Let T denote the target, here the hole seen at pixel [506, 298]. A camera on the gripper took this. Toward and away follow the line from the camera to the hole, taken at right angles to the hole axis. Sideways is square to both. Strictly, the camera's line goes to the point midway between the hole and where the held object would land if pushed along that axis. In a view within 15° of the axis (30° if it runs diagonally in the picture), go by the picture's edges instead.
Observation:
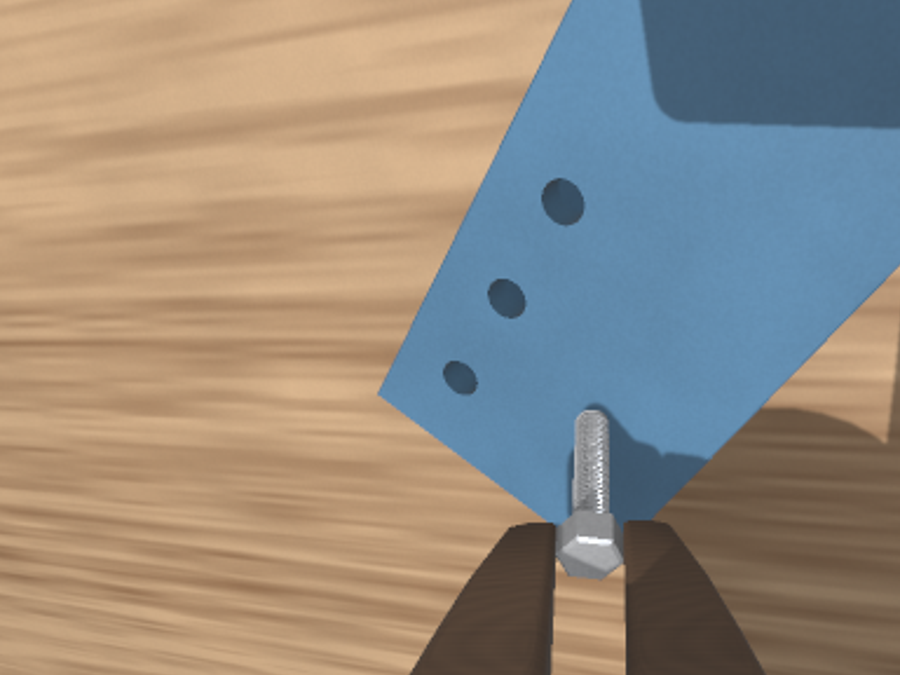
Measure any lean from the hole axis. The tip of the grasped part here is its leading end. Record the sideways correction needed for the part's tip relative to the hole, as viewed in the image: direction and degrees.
Right, 21°

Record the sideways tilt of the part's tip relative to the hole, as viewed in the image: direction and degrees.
Left, 21°

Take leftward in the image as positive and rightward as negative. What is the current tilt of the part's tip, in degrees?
21°

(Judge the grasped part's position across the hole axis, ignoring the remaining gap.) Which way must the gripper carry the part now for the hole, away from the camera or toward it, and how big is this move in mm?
Toward the camera, 5.1 mm.

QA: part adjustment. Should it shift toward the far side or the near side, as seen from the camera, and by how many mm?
Near side, 5.1 mm

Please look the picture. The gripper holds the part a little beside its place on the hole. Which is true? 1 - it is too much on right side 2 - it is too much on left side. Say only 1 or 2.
1
